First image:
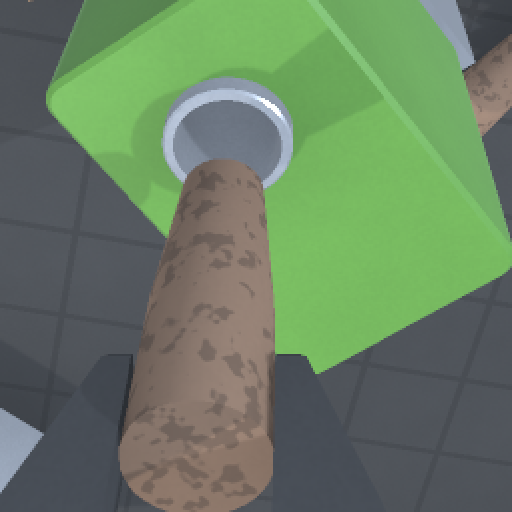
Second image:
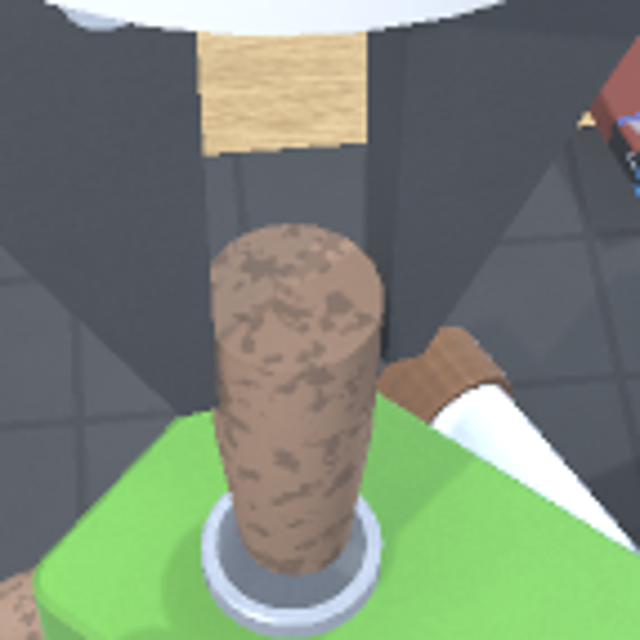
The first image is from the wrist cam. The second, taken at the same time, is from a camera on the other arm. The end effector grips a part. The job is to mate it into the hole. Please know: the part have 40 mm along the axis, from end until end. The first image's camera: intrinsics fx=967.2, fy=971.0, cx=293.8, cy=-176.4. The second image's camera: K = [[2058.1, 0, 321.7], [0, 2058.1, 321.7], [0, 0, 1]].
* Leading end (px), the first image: (223, 192)
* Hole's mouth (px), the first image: (227, 146)
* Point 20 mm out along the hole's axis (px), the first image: (217, 245)
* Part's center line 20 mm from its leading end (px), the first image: (212, 303)
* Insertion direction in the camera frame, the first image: [0.00, -0.33, 0.94]
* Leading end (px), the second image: (295, 526)
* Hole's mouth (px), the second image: (291, 542)
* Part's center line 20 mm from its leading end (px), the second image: (293, 421)
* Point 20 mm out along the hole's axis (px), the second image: (289, 442)
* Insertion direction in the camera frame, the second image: [0.00, 0.59, 0.81]
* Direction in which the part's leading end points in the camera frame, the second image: [0.00, 0.59, 0.81]
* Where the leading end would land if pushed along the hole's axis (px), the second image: (295, 560)
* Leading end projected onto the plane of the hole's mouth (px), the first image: (226, 159)

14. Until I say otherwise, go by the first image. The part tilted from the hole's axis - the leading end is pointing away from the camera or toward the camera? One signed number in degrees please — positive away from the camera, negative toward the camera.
0.0

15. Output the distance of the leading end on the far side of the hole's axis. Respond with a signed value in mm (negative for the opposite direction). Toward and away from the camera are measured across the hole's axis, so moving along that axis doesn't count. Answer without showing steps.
2.3

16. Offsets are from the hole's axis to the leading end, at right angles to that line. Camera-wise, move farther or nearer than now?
Nearer

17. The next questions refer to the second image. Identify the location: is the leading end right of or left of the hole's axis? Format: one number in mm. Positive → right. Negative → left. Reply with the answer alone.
0.5

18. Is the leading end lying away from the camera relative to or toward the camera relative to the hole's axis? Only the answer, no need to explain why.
Toward

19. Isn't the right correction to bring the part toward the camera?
No
